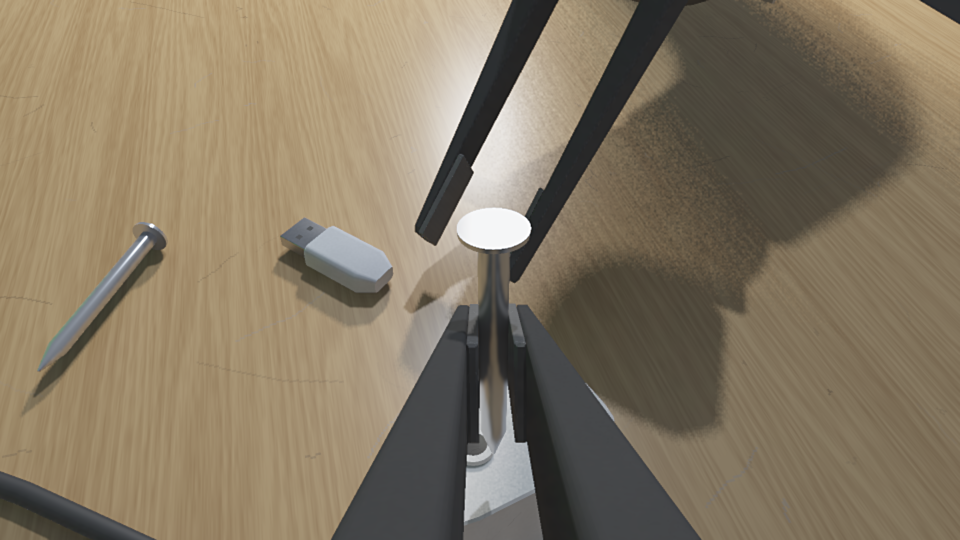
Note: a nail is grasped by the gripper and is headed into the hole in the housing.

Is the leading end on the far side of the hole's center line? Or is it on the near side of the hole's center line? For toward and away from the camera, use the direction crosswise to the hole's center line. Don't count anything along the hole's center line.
near side
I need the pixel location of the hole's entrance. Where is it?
(473, 444)
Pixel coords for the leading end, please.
(493, 452)
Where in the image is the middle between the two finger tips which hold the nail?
(492, 342)
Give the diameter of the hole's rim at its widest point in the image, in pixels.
28
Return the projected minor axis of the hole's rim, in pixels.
23
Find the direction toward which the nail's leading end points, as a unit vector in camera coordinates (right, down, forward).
[0.01, 0.80, 0.60]
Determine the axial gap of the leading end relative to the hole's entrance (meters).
0.008
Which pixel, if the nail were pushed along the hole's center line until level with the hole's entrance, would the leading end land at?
(493, 475)
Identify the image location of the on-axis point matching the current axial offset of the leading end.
(472, 421)
